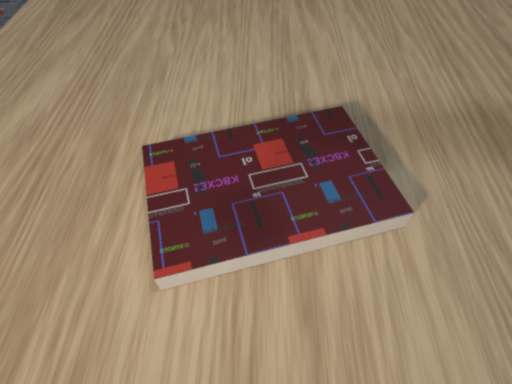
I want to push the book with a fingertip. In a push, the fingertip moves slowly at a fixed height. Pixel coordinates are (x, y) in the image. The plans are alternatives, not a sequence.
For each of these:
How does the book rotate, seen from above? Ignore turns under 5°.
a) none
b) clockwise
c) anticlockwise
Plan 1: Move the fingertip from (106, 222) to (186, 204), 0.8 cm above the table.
a
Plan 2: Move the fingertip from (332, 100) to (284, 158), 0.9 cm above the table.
b
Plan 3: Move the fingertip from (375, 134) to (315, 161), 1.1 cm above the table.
a
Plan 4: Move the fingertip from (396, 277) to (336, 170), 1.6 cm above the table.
c
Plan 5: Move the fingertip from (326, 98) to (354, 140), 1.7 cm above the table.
b
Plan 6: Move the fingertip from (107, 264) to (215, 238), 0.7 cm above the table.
c
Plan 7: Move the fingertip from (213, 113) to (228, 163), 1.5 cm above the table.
c
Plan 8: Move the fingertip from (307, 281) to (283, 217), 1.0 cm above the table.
a
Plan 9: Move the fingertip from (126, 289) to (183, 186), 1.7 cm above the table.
b
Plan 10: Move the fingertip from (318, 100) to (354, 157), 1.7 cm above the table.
b
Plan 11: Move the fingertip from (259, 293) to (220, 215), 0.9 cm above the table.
b
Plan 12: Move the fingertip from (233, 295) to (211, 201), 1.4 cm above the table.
b
